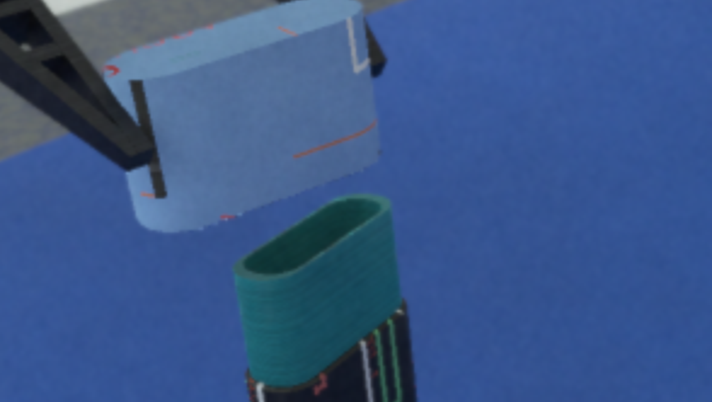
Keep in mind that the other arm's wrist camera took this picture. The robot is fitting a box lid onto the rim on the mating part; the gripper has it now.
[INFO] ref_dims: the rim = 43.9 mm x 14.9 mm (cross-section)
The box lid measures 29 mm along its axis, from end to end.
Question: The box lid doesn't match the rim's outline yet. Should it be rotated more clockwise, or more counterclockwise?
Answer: It should be rotated more counterclockwise.
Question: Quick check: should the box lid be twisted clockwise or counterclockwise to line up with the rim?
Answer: counterclockwise
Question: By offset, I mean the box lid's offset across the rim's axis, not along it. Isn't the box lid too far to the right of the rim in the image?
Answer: No
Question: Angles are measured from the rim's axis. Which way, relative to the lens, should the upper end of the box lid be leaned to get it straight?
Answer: Away from the lens
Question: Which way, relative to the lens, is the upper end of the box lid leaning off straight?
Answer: Toward the lens
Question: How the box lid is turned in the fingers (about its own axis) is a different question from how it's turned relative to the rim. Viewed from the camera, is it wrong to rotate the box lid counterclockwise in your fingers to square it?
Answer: No
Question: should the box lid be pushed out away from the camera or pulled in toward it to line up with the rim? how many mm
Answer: pushed out away from the camera, 13.0 mm
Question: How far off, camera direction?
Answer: 13.0 mm too close to the camera.
